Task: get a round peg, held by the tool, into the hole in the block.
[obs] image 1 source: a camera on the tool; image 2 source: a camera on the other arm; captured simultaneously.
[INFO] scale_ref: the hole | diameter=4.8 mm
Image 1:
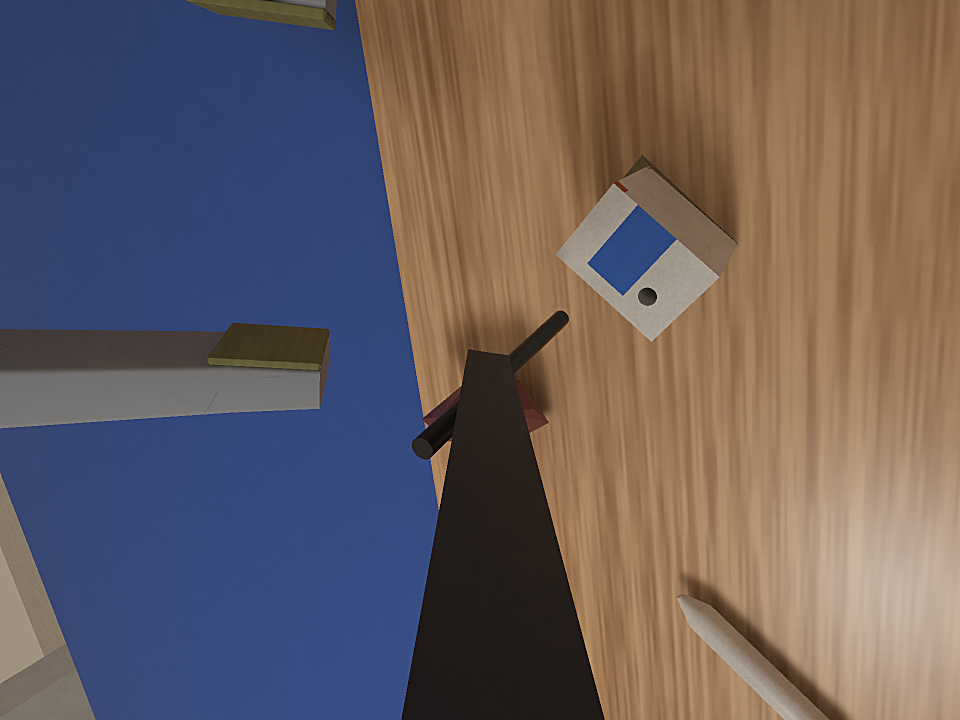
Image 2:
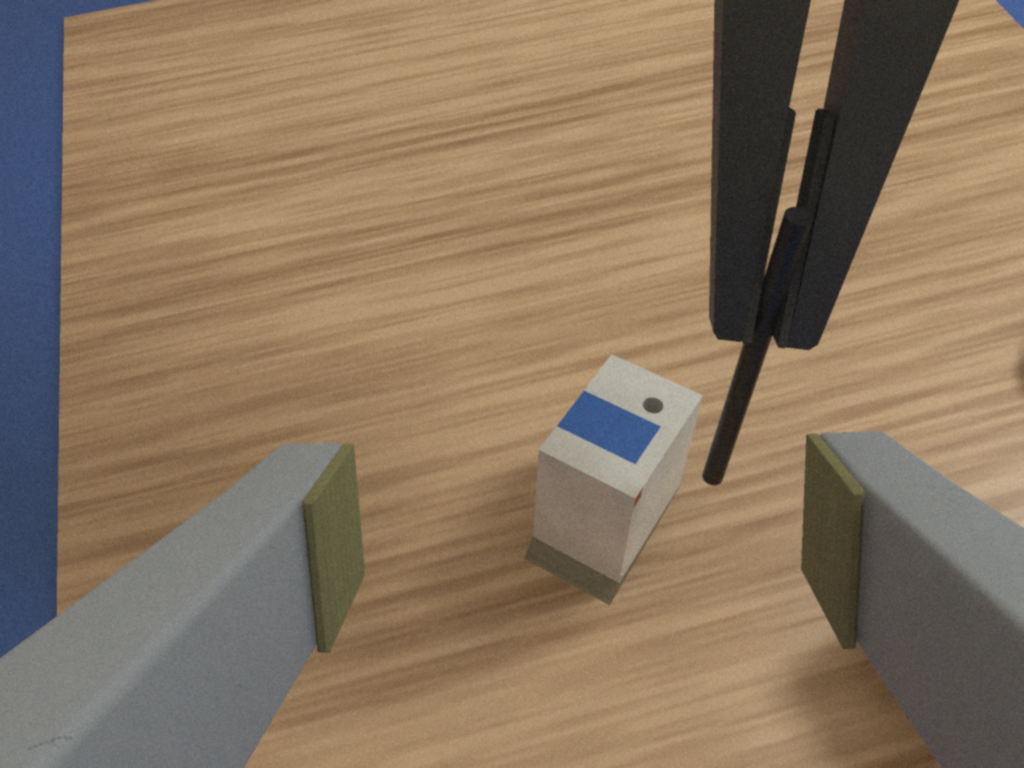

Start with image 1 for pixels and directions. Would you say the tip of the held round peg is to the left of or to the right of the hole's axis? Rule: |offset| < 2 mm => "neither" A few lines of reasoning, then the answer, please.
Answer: Tip at (561, 318), hole at (647, 296)
Gap along the axis ≈ 2.0 mm
Pushed straight in, it lands at (563, 316)
Its miss has a component of 81.7 px to the left
Scale that way ≈ 3.72 px/mm
Offset = 81.7 / 3.72 = 22.0 mm
Final answer: Left

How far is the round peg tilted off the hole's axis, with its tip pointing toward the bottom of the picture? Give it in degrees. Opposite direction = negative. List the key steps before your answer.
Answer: Tip at (561, 318)
50 mm back along its center line: (475, 398)
If it were straight, that would be at (476, 394)
The difference has a component of 4.3 px toward the bottom of the picture
At about 4.23 px/mm, that's 4.3 / 4.23 = 1.0 mm
Its rear end leans asin(1.0 / 50) = 1° that way, so its tip points toward the top of the picture
Final answer: -1

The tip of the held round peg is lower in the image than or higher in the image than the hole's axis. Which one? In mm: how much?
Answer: Lower, 9.1 mm
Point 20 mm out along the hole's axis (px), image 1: (626, 321)
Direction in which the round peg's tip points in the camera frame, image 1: [0.47, -0.39, 0.79]
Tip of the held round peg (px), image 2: (712, 476)
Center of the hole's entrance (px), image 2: (653, 405)
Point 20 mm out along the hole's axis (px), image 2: (664, 345)
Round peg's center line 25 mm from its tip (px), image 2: (737, 401)
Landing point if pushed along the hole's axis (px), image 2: (711, 482)
